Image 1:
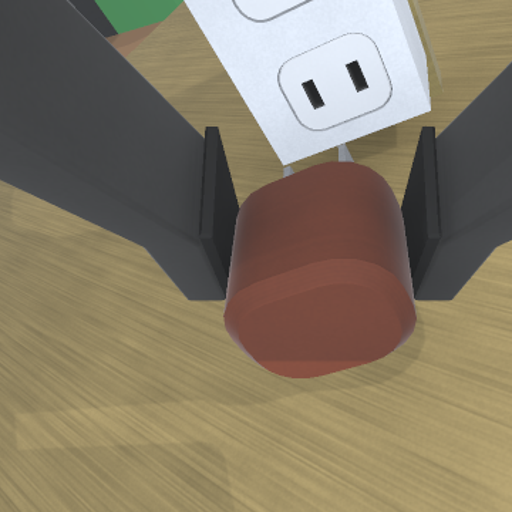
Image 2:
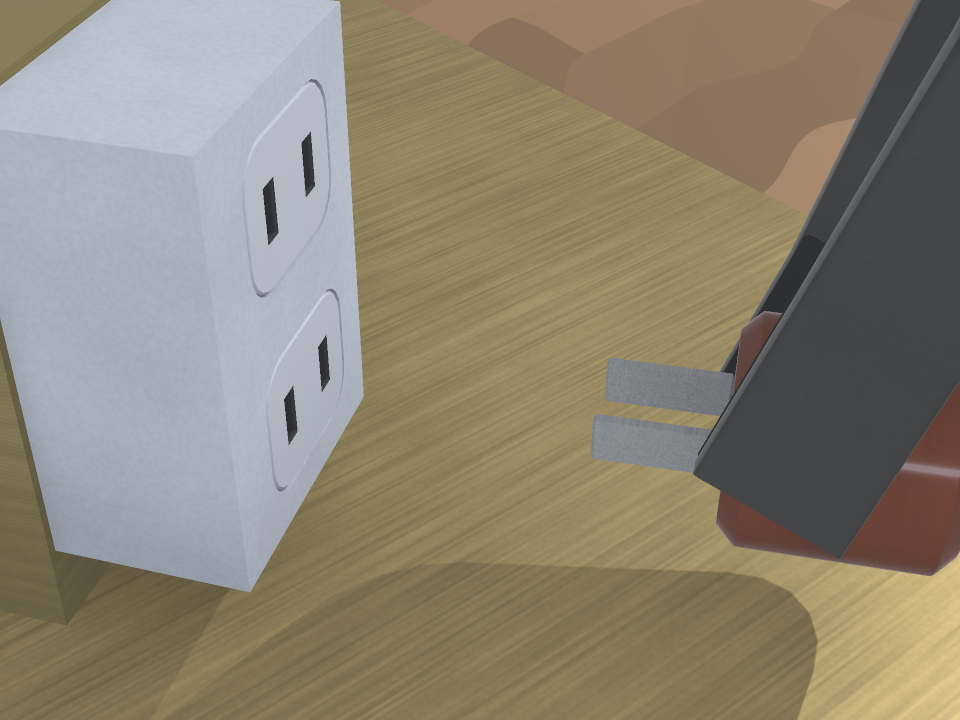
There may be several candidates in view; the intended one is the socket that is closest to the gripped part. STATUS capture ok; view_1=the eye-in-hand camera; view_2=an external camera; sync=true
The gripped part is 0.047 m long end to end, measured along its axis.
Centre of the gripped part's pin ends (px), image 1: (320, 166)
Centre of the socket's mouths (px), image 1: (334, 85)
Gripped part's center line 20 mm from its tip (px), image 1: (320, 227)
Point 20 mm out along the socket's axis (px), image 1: (331, 129)
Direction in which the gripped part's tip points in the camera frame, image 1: [0.00, -0.78, 0.62]
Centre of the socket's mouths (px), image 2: (307, 389)
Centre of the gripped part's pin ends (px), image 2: (599, 406)
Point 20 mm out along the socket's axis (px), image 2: (442, 413)
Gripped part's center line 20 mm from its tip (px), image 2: (750, 427)
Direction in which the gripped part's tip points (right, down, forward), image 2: [-0.98, -0.13, 0.17]
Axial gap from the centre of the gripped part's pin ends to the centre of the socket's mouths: 41.8 mm
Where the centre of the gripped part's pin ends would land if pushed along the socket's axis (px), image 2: (307, 356)
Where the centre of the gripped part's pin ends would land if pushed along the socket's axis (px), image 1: (329, 66)
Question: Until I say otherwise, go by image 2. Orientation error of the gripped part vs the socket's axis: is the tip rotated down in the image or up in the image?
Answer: Down
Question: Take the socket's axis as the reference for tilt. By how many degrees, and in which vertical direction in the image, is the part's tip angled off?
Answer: 2° down
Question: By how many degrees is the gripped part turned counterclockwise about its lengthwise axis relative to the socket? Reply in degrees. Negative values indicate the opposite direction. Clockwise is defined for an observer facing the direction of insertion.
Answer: 0
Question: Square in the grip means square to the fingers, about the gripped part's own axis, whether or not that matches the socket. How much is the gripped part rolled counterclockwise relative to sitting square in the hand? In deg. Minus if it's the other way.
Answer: 25
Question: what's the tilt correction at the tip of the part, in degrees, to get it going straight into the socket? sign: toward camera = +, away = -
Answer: -3°
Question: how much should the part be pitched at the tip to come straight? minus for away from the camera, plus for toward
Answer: -3°
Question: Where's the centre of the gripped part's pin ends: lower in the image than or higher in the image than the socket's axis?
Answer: Higher
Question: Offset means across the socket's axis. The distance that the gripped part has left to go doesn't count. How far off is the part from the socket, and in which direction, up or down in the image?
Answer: 4.5 mm up
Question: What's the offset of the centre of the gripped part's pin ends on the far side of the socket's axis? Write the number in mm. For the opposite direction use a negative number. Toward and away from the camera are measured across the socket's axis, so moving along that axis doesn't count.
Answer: -2.5
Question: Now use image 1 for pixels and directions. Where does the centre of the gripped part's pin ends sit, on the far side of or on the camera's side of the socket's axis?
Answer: Camera's side
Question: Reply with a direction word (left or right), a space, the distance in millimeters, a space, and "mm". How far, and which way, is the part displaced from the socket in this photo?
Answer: left 1.8 mm
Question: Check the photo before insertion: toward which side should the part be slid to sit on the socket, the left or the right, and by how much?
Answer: The right, 1.8 mm
